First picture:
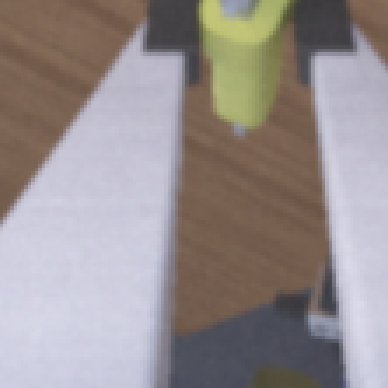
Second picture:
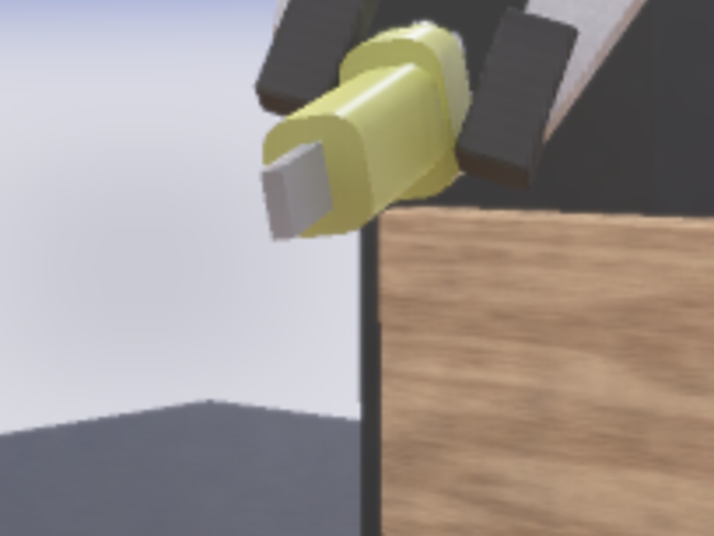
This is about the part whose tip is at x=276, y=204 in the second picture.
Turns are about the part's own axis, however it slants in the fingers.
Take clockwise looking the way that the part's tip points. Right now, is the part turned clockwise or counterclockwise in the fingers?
Clockwise
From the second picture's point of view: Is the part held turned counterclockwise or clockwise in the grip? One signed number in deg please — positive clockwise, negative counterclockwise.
-24.3
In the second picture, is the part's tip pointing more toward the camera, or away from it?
Toward
